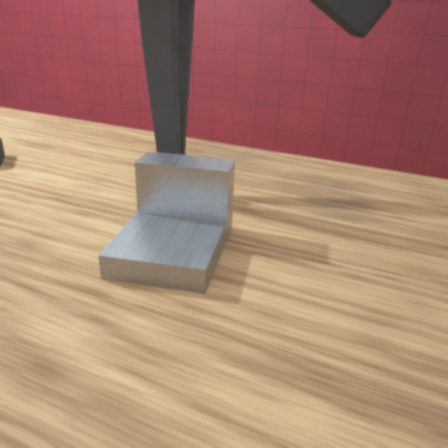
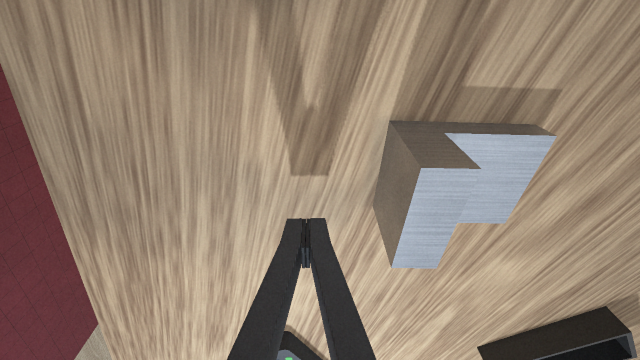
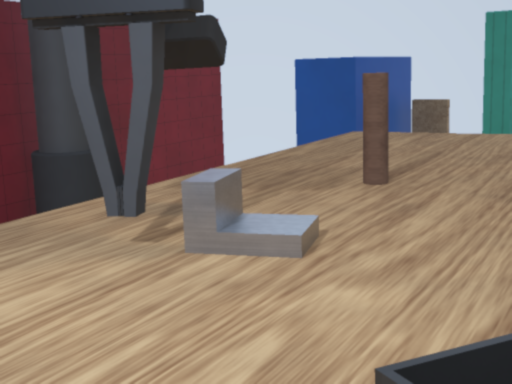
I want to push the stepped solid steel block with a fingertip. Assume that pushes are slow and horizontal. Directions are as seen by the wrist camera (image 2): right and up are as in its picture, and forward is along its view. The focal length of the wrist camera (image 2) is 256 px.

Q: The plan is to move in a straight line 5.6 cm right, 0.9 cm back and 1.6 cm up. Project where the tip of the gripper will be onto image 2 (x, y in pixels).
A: (413, 202)

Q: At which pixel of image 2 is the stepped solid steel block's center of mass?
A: (439, 185)

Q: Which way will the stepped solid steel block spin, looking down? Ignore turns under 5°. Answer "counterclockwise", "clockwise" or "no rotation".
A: no rotation
